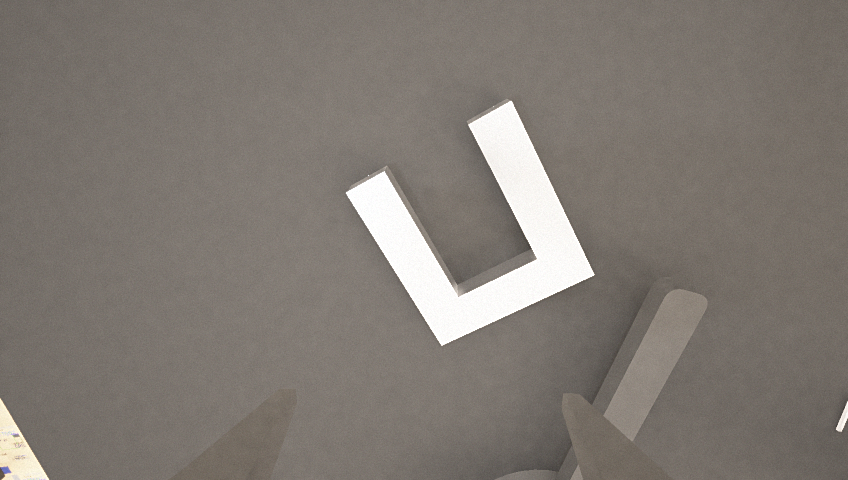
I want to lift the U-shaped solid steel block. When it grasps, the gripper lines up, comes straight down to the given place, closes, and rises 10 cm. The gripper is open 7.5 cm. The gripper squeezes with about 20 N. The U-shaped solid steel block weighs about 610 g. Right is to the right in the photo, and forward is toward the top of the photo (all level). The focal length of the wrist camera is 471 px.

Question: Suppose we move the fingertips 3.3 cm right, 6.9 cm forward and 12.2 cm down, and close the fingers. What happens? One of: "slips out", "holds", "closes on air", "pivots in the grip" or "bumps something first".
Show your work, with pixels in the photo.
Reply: Open fingertips: (424, 108) and (584, 109)
Their height above the table: 0.5 cm
Way in: clear.
The fingers overlap it by 1.0 cm from their tips.
They meet a corner or a slope.
That's too steep for friction to hold.
Answer: slips out

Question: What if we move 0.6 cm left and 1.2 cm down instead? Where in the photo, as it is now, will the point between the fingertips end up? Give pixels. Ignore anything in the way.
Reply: (407, 371)

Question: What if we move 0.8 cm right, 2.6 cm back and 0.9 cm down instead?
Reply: (455, 447)

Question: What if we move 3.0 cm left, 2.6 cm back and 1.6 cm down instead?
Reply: (338, 428)

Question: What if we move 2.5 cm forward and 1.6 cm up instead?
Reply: (427, 352)

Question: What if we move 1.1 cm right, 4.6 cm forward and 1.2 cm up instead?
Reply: (475, 262)

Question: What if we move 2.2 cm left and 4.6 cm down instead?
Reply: (372, 315)
